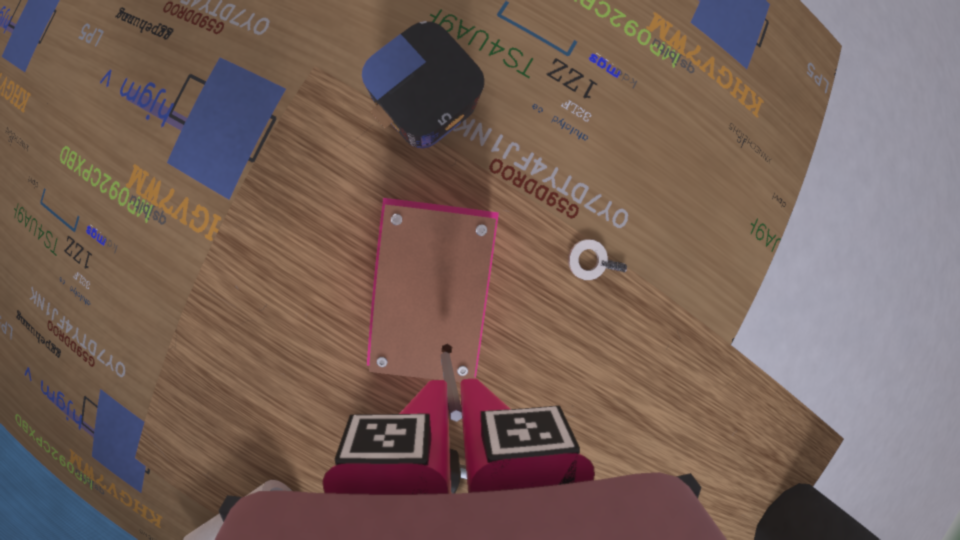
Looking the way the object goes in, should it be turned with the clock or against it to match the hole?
With it

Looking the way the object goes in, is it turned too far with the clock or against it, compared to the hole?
Against it

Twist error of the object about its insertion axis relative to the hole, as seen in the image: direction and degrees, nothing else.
counterclockwise 9°

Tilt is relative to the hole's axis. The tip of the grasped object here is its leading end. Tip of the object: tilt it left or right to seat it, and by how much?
Right by 2°

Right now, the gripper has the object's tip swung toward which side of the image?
Left

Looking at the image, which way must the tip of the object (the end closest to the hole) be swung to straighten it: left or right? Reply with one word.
right

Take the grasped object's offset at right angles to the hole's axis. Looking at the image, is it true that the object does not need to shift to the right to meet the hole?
No
